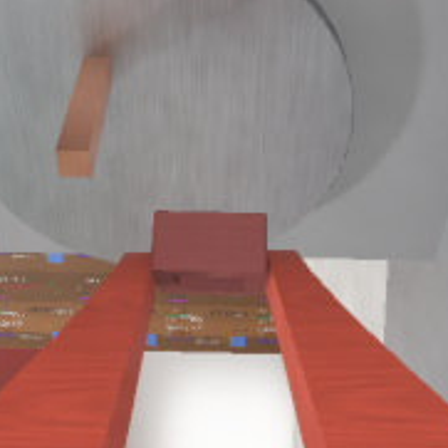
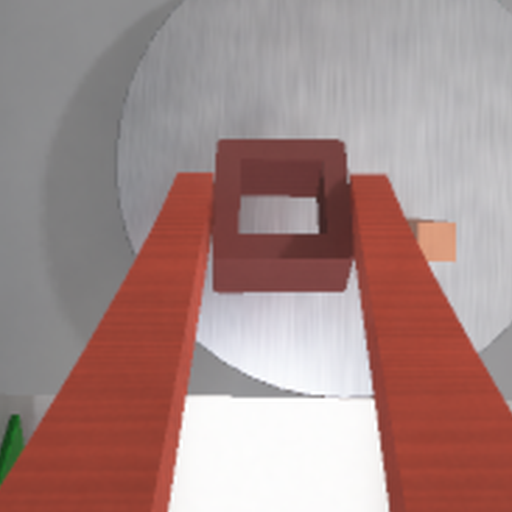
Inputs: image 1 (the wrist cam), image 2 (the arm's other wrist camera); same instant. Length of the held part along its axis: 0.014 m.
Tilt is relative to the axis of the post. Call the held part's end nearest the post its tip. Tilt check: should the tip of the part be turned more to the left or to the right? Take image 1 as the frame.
right
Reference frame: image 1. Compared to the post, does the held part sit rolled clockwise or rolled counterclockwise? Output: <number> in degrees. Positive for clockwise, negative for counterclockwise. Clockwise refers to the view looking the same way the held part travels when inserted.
-2
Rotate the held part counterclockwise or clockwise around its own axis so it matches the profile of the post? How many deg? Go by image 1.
Clockwise, 2 deg
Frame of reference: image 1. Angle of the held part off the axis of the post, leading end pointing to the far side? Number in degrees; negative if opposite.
-31
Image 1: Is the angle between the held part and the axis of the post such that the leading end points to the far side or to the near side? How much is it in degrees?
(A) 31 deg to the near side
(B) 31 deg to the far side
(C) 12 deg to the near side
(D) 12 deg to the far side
A
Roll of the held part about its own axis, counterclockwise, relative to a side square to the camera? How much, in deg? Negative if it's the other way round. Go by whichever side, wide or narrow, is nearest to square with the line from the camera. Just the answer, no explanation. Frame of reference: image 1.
3
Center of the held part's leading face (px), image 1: [212, 227]
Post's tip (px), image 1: [73, 164]
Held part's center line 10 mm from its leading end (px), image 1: [210, 268]
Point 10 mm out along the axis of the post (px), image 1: [67, 188]
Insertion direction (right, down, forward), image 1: [0.04, -0.64, 0.76]
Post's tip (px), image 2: [437, 242]
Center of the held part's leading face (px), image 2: [278, 231]
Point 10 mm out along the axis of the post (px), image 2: [446, 244]
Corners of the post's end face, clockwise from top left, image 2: [418, 221], [455, 222], [456, 262], [418, 261]
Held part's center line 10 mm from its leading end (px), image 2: [281, 205]
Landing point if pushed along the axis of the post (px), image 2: [276, 228]
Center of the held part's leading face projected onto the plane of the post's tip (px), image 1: [213, 173]
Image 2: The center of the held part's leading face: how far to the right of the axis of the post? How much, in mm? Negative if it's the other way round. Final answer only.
-36.4
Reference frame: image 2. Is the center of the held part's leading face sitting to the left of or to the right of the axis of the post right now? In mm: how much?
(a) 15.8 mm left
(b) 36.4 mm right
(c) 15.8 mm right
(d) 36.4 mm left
d
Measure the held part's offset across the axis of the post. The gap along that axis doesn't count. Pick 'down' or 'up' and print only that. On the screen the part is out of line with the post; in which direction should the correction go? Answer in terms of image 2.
down
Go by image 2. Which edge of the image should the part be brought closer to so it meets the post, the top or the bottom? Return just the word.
bottom
